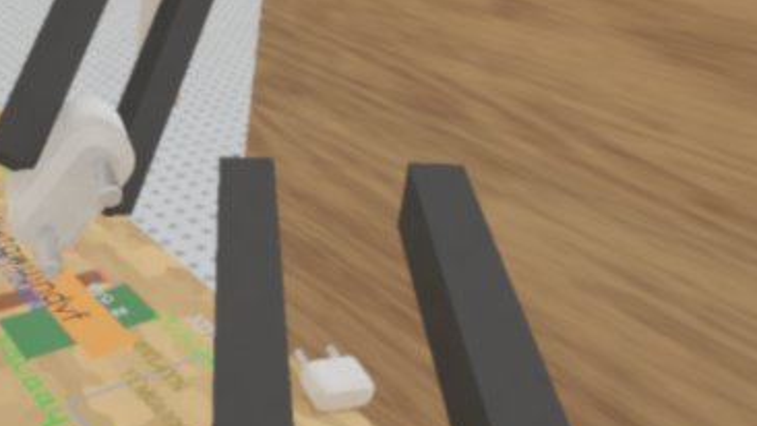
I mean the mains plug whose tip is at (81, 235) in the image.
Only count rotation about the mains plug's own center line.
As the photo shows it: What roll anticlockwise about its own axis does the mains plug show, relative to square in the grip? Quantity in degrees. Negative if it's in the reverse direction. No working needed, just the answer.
-4
